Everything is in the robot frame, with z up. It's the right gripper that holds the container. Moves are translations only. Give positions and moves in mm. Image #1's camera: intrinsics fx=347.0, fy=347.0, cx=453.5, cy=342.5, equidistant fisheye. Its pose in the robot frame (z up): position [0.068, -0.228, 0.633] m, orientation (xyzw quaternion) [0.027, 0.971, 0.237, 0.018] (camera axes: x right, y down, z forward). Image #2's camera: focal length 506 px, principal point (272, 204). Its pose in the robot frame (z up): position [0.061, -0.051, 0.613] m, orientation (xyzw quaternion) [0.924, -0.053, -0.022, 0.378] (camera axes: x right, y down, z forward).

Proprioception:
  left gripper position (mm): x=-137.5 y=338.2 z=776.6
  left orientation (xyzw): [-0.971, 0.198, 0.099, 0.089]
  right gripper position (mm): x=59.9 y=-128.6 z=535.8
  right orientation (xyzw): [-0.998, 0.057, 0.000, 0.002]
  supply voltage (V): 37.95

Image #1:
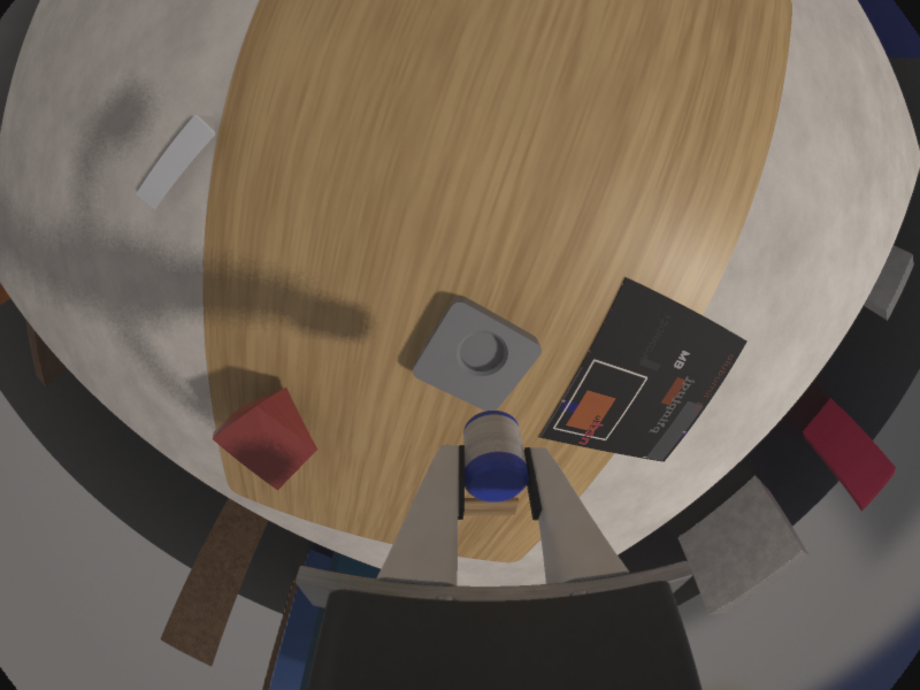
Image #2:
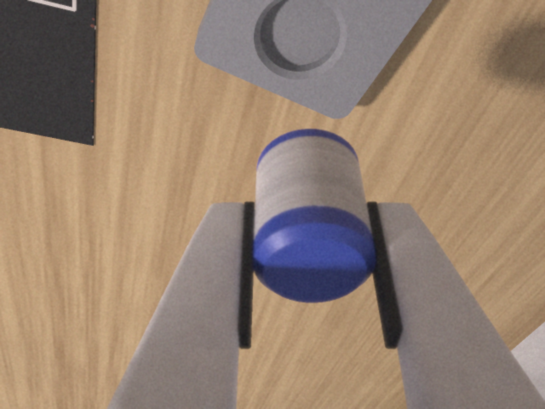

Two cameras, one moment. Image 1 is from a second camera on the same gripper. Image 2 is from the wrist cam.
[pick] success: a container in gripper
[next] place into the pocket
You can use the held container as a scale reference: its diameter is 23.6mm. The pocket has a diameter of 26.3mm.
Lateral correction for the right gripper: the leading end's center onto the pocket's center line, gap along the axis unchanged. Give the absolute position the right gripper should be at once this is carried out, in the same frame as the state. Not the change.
x=60.7 y=-129.1 z=535.8
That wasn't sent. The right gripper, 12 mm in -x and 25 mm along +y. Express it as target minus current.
x=-12.0 y=25.0 z=0.0
